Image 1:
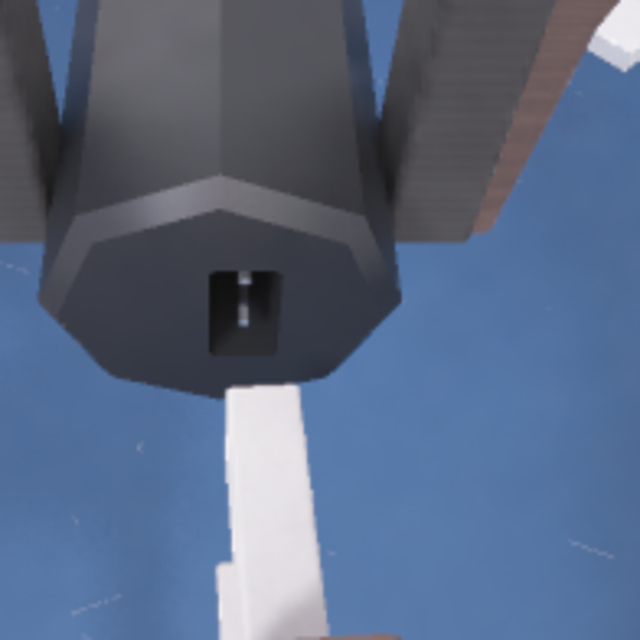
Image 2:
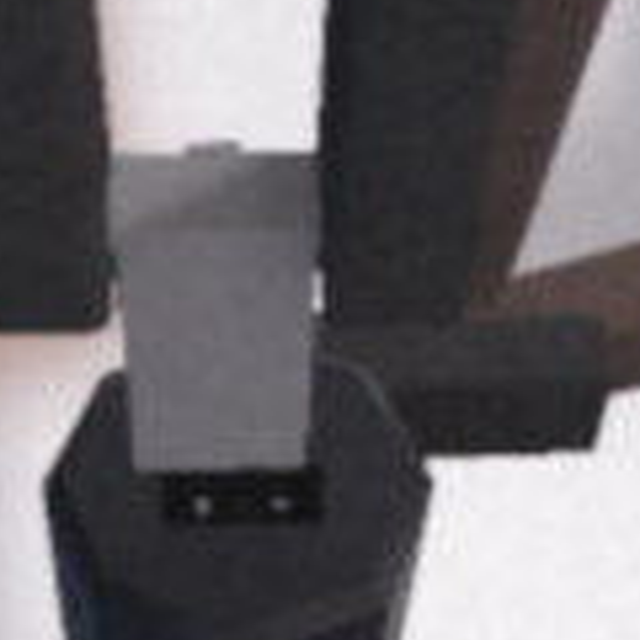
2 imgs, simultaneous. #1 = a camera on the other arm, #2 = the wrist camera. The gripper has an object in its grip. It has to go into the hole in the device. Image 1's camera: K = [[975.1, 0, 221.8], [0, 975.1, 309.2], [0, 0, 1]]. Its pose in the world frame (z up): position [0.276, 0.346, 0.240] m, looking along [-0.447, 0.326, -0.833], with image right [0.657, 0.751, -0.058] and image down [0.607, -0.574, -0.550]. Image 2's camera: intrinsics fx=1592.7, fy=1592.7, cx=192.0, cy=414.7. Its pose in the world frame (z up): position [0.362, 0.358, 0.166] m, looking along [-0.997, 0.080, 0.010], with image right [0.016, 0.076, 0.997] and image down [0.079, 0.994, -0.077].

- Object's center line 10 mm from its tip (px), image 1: (271, 538)
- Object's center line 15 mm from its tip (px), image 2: (216, 313)
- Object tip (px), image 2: (218, 437)
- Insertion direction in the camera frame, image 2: [0.00, 0.60, 0.80]
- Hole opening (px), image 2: (241, 493)
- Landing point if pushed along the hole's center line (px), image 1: (257, 328)
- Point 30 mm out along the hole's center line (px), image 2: (252, 223)
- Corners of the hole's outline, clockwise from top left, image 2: (160, 461), (320, 460), (325, 525), (160, 526)

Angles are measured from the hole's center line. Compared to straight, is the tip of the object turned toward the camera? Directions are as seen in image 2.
No
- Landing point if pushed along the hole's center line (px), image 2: (217, 506)
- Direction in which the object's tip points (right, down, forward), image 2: [0.02, 0.54, 0.84]

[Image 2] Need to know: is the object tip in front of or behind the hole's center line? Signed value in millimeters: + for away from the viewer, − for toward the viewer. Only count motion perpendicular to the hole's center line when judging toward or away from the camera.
-1

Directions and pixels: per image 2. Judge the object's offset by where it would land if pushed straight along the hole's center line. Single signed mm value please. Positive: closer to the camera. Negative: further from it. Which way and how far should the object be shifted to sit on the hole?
-1
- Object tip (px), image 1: (259, 420)

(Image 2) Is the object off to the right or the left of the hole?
It's off to the left.

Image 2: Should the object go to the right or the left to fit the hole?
It should go to the right.
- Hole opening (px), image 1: (244, 316)
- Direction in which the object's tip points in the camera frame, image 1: [-0.06, -0.83, 0.56]
